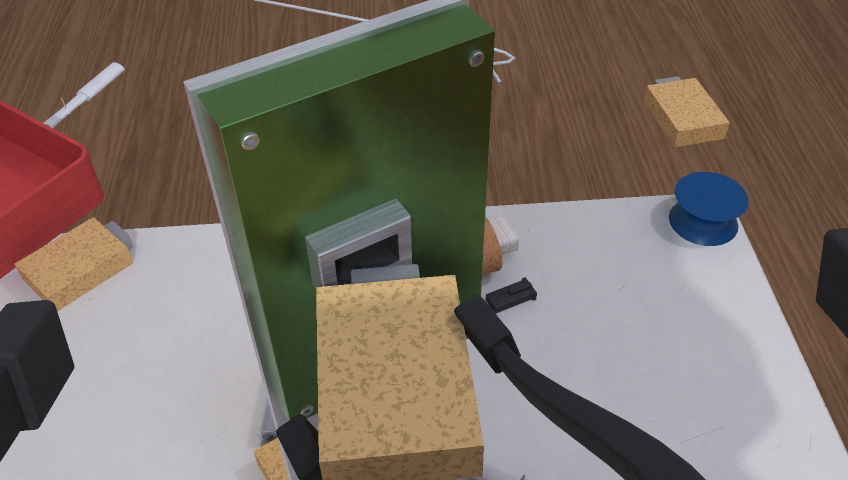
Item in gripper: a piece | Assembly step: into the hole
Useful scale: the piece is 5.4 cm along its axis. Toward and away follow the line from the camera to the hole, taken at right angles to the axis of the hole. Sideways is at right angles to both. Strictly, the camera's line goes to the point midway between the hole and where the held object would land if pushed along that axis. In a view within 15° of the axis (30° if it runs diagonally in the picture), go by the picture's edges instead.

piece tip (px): (385, 278)
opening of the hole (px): (367, 260)
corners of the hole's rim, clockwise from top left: (335, 261), (397, 234), (398, 260), (338, 286)
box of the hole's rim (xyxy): [335, 234, 398, 286]
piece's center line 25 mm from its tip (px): (392, 358)
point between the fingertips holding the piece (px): (386, 372)
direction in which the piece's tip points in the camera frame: [-0.10, -0.71, 0.70]
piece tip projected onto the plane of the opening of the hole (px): (378, 269)
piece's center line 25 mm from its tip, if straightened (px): (436, 347)

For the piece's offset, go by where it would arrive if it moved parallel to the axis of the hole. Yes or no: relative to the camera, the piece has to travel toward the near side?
Yes

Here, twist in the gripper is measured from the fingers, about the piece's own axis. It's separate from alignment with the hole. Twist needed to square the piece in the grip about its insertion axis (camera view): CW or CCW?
CCW

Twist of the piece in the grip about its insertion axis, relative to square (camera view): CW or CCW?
CW

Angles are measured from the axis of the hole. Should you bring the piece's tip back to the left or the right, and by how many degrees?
The left, 23°

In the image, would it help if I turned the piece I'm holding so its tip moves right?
No

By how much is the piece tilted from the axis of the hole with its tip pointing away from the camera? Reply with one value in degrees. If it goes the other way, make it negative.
10

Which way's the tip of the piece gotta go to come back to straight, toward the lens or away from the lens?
Toward
